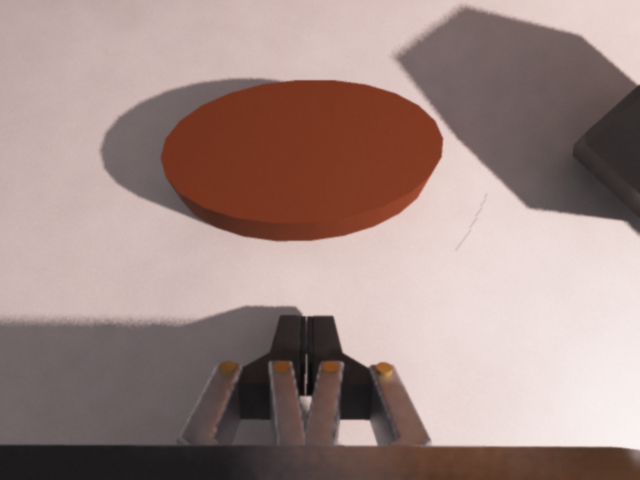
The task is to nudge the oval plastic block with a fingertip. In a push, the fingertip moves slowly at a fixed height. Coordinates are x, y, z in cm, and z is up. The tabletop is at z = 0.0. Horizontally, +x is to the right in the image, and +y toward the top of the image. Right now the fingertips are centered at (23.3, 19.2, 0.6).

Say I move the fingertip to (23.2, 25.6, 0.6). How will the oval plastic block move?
It slides along with almost no turn.

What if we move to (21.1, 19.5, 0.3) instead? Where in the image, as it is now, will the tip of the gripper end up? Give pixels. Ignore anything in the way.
(242, 324)
